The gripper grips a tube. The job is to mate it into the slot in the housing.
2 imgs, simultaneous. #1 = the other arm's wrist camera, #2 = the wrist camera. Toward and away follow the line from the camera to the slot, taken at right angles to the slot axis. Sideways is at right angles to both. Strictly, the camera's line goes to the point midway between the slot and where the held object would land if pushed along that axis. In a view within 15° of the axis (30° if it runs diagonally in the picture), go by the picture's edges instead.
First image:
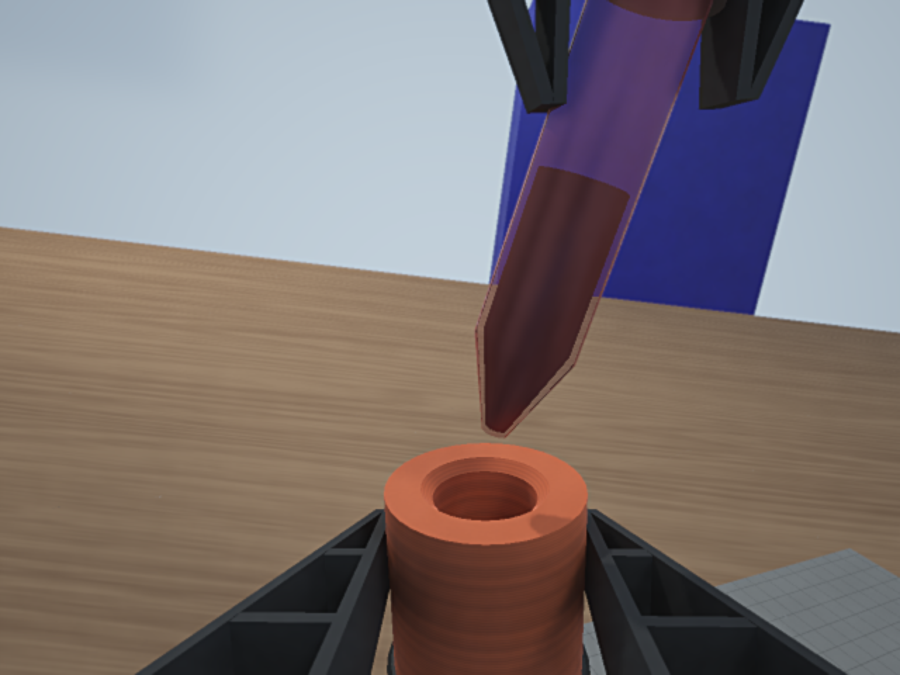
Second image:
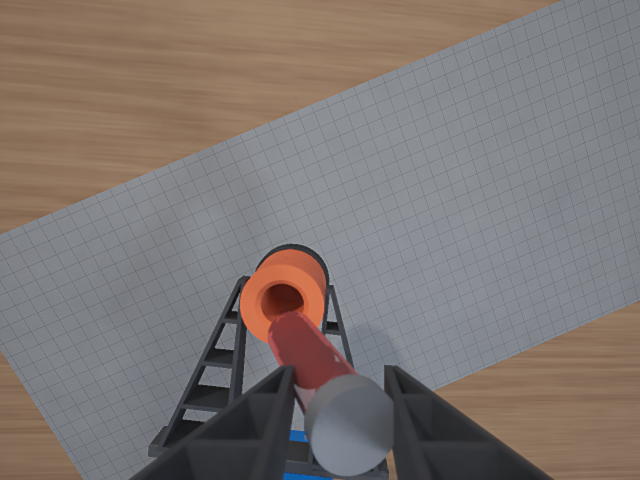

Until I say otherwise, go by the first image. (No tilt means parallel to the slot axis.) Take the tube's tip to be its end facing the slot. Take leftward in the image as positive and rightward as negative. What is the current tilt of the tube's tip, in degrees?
19°
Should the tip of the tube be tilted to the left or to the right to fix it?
The tip should be tilted to the right.
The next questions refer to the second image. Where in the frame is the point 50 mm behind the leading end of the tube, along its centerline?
[319, 377]
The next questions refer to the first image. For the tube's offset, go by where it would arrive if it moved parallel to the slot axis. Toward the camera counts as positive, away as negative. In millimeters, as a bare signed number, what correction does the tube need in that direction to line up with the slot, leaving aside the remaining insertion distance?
-2.2
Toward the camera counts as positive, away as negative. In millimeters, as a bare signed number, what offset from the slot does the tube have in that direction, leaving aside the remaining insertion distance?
2.2
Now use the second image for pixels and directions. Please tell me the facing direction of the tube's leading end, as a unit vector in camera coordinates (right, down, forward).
[-0.30, -0.13, 0.95]
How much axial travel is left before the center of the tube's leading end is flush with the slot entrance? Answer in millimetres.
11.1 mm
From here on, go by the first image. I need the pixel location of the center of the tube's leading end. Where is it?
[494, 432]
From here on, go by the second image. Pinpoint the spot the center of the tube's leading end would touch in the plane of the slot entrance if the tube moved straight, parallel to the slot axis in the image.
[285, 311]
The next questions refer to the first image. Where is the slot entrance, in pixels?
[484, 485]
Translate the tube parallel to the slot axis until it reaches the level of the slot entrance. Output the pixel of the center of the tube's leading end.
[494, 491]
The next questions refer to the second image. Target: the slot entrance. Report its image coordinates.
[281, 306]
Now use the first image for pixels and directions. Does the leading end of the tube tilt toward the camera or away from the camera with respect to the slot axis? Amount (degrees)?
toward, 3°
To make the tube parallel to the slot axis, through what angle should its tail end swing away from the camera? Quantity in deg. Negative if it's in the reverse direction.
-3
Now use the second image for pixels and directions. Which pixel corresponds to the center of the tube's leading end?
[282, 320]
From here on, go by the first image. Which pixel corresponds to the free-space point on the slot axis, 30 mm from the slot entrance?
[482, 319]
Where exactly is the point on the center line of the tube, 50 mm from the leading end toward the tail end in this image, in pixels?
[600, 133]
